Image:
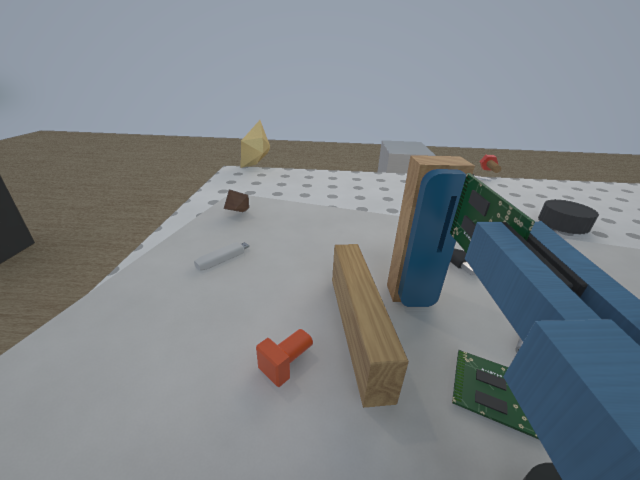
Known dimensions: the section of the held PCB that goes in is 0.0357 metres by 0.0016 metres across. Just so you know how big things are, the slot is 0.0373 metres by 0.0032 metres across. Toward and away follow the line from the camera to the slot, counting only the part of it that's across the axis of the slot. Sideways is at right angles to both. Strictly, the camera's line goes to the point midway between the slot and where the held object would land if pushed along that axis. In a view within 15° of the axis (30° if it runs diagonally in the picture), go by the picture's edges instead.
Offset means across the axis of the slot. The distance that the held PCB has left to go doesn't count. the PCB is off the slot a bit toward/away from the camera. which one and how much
toward, 11.5 mm

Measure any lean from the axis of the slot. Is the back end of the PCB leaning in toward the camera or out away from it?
away

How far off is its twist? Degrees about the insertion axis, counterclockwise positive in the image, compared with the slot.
+2

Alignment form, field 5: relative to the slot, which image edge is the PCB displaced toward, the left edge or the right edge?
Right edge
